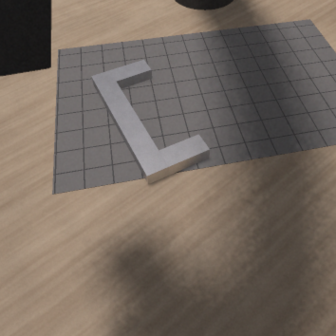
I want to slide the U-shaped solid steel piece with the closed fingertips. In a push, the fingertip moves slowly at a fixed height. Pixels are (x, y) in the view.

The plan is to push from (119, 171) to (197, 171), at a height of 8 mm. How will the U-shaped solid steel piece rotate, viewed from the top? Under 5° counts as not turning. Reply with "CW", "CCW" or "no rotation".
CCW
